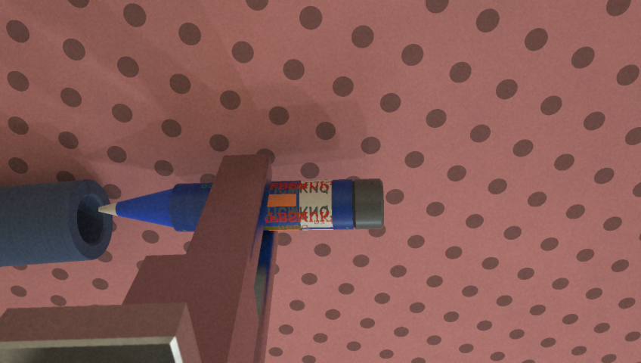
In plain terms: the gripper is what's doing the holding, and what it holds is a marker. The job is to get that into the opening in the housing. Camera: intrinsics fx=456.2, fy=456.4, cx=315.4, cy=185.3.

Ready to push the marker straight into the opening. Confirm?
Not yet. Swing the marker's back end 3° up in the image, pivoting on its leading end. Move the marker 3.6 mm down in the image and 2.4 mm away from the camera. Then slide it straight in.
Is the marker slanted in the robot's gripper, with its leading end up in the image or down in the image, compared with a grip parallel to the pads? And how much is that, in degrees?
down, 2°
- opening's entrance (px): (92, 219)
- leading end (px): (99, 209)
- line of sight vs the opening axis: 60°
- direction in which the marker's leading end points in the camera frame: [-0.99, 0.02, 0.10]
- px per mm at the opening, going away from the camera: 1.5
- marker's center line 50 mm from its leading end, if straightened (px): (229, 198)
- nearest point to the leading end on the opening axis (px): (103, 218)
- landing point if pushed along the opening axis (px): (88, 210)
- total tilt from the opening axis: 4°
